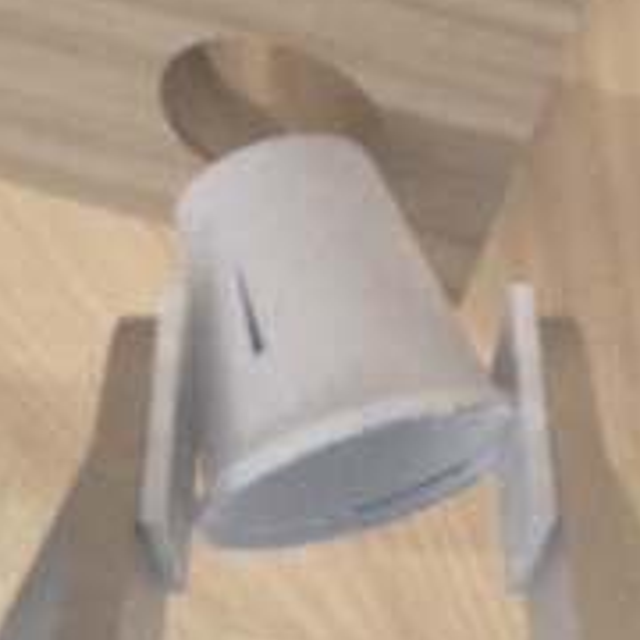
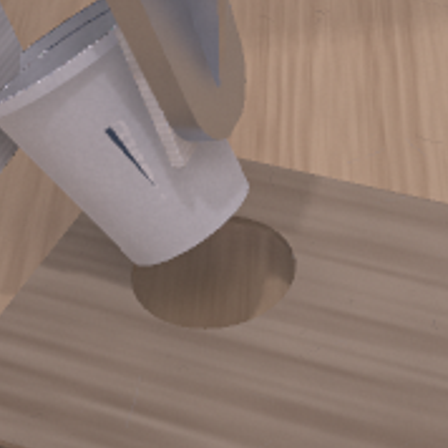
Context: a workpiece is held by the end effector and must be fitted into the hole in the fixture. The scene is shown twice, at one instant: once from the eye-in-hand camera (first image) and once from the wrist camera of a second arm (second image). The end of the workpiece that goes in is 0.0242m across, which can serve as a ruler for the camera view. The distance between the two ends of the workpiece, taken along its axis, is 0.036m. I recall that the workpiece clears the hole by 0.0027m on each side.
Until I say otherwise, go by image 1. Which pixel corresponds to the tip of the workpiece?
(275, 195)
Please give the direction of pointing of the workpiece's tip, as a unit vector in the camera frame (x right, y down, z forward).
[-0.30, -0.80, 0.51]
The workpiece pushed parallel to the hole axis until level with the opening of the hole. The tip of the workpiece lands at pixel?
(298, 130)
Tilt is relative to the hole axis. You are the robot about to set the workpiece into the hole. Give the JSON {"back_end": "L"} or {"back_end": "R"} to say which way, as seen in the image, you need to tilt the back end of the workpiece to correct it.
{"back_end": "L"}
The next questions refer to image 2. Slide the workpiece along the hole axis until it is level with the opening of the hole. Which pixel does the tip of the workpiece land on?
(197, 264)
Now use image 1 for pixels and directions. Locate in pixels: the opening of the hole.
(272, 122)
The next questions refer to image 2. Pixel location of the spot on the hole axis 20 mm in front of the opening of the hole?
(200, 182)
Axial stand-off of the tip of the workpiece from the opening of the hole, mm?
10.3 mm
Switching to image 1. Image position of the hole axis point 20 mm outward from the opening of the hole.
(223, 251)
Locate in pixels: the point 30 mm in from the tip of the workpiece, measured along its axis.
(349, 427)
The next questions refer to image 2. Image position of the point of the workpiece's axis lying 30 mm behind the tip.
(86, 76)
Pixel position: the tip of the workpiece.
(190, 220)
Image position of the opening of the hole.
(213, 269)
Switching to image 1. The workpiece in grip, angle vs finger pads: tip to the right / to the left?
Left
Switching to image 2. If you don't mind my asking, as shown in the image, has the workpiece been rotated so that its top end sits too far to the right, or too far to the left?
Its top end sits 25° too far to the left.
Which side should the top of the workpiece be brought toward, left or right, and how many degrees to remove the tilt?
Right, 25°
